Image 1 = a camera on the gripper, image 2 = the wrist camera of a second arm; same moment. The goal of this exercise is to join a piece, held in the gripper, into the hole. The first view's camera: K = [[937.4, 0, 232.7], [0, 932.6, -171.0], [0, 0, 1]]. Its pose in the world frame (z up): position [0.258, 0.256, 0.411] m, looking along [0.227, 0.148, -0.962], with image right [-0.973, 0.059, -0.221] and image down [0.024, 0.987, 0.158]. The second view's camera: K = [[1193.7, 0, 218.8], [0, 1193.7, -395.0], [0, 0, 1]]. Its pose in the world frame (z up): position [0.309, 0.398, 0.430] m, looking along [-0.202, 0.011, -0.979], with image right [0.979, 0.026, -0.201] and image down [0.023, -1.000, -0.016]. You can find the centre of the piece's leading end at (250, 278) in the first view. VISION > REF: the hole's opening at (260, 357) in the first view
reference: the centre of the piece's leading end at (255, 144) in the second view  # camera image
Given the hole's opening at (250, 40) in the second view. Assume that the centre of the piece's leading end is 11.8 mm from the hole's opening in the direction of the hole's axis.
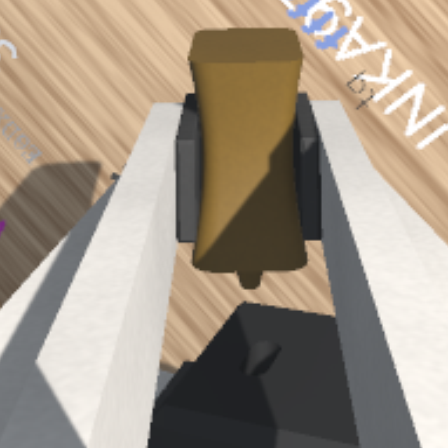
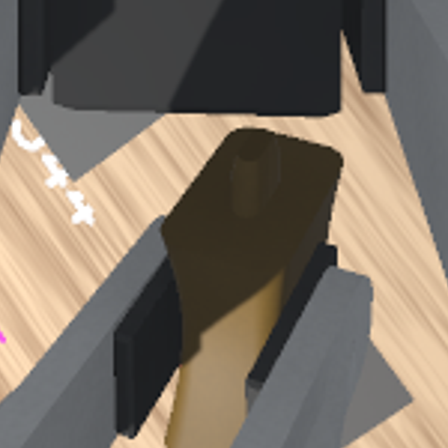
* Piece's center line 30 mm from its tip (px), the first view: (245, 63)
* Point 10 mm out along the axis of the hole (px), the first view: (259, 286)
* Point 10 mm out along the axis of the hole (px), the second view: (250, 120)
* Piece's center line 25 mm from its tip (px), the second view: (256, 338)
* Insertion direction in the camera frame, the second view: [-0.01, -0.99, -0.16]
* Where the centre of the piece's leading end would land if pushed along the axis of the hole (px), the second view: (255, 49)
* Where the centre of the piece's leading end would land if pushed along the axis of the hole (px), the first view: (251, 363)

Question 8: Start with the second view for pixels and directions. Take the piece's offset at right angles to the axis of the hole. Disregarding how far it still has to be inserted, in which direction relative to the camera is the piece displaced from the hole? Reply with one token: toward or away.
toward

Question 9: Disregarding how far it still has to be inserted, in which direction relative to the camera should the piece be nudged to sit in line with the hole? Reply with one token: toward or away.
away

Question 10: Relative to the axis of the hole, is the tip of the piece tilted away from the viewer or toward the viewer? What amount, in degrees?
0°

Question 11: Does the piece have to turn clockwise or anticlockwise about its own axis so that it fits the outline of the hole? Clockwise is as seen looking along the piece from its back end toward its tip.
Clockwise

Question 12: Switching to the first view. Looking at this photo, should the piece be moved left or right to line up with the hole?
It should be moved right.

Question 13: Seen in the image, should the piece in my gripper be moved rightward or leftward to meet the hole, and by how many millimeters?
Rightward, 1 mm
